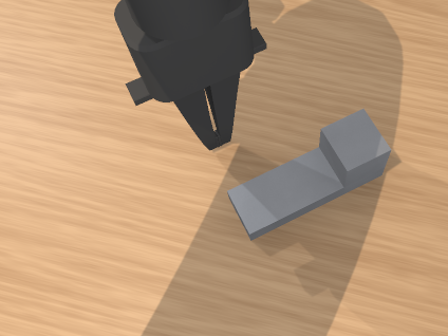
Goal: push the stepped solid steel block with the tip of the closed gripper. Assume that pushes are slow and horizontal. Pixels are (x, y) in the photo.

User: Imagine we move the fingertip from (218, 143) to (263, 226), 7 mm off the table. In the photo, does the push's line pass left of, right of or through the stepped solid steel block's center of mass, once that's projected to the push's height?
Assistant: Left of it

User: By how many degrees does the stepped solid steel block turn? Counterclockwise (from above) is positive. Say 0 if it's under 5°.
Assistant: 28
